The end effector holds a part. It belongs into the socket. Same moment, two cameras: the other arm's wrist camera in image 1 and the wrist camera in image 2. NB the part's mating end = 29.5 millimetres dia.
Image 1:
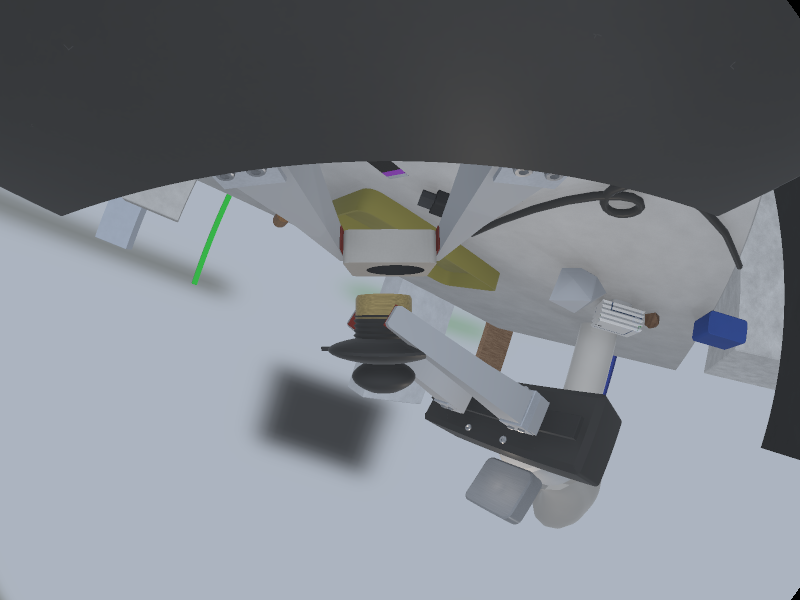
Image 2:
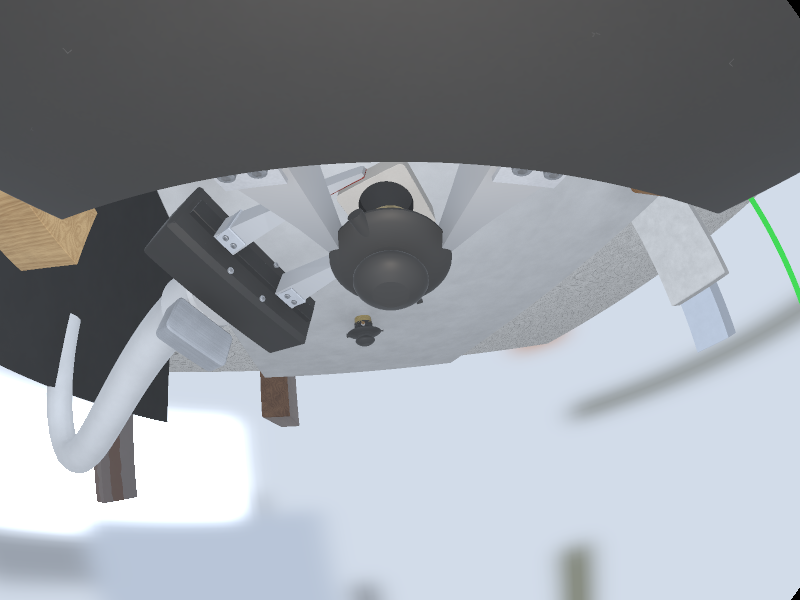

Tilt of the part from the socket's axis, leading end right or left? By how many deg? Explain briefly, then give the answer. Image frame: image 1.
Leading end at [383, 296]
30 mm back along its center line: [383, 353]
If it were straight, that would be at [383, 353]
The difference has a component of 0.0 px left
At about 1.92 px/mm, that's 0.0 / 1.92 = 0.0 mm
Its tail end leans asin(0.0 / 30) = 0° that way
Answer: 0°
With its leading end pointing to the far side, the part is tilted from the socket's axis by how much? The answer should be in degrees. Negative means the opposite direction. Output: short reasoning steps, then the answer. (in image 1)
If it were straight, the part would be seen about 85° from end-on
It's seen about 85° from end-on
Its tail end leans 85 - 85 = 0°
Answer: 0
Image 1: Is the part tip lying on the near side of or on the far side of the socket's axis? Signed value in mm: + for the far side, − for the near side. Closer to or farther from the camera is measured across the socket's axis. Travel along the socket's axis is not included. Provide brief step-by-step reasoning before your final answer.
Image 1: leading end at [383, 296], socket at [395, 270]
Image 2: leading end at [390, 227], socket at [386, 205]
Let g be the gap along the axis, d the offset away from image 1's camera, and s the offset to the right in image 1
s ≈ -6.2 mm
In image 1 it looks 13.3 mm out along the axis: 0.99 g + 0.17 d = 13.3
In image 2 it looks 2.4 mm across the axis (right is positive): 0.87 d - 0.5 s = 2.4
Solving: g = 13.6 mm, d = -0.8 mm
Answer: -0.8
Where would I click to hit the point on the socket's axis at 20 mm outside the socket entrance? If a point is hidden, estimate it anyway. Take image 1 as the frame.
[395, 308]
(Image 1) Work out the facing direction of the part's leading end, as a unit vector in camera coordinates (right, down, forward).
[0.00, -1.00, 0.07]
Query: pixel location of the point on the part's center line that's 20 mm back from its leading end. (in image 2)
[390, 250]
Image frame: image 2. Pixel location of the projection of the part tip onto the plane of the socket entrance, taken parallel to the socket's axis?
[390, 214]
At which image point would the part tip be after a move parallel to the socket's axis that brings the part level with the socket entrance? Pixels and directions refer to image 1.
[383, 270]
